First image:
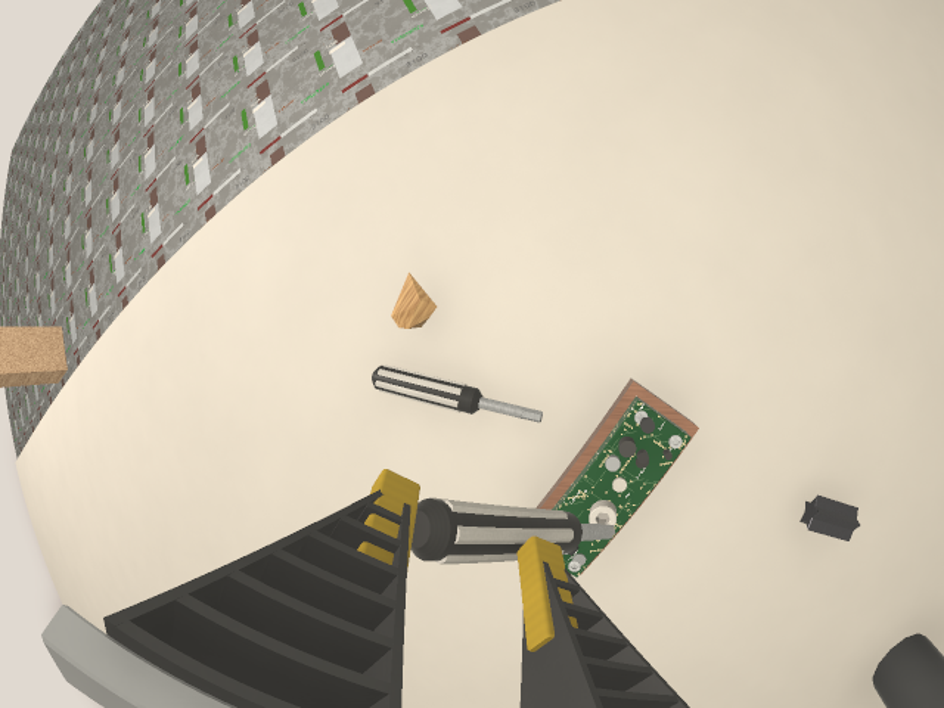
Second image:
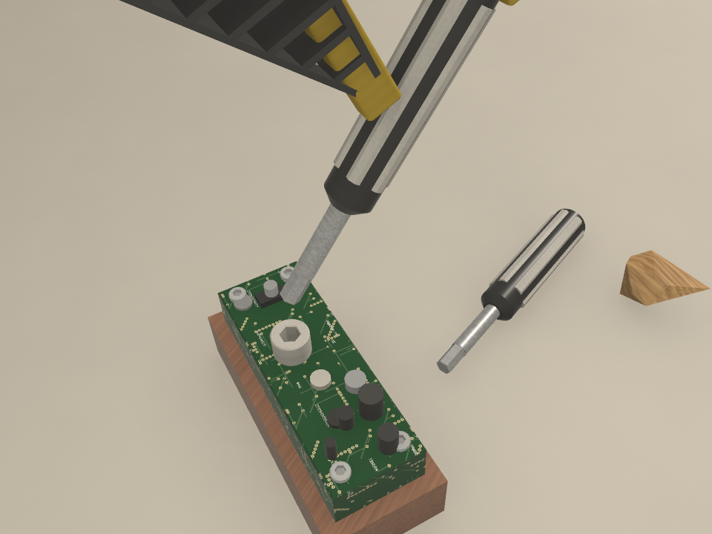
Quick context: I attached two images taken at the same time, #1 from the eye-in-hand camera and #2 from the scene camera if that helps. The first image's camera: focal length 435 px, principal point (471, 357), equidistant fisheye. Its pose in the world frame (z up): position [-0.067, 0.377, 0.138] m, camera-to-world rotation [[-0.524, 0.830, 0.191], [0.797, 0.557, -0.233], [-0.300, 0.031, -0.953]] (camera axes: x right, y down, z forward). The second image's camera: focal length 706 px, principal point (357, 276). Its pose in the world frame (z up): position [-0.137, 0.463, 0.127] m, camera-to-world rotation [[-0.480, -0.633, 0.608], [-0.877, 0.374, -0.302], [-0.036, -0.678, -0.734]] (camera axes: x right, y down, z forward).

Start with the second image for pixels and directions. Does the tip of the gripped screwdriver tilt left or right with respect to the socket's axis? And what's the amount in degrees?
Left, 32 degrees

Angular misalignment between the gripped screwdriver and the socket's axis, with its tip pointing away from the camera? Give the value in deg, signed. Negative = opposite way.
-8

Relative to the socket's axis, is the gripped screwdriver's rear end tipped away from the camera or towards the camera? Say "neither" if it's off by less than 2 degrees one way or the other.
Away

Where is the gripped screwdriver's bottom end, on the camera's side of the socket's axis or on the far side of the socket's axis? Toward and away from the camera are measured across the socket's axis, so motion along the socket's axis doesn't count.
Camera's side

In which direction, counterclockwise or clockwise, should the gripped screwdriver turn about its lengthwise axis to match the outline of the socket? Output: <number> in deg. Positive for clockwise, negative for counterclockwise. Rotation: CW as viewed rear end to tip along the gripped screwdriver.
0

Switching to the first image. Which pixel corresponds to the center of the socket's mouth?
(602, 519)

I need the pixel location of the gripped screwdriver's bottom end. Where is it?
(608, 531)

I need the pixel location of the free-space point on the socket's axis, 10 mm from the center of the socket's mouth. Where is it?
(602, 528)

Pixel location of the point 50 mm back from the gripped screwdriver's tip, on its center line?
(540, 533)

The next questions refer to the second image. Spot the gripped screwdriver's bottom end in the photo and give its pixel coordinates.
(289, 298)

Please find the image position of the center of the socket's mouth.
(289, 333)

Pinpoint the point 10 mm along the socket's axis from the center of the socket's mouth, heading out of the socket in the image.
(286, 313)

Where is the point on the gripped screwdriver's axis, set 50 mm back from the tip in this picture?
(373, 153)

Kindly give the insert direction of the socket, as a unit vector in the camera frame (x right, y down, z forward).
[0.04, 0.68, 0.73]

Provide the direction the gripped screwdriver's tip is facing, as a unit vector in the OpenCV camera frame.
[-0.47, 0.74, 0.47]

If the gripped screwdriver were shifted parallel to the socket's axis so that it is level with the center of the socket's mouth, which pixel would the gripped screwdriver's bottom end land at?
(296, 344)

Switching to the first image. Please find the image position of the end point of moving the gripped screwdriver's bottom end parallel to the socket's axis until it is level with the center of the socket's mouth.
(609, 511)
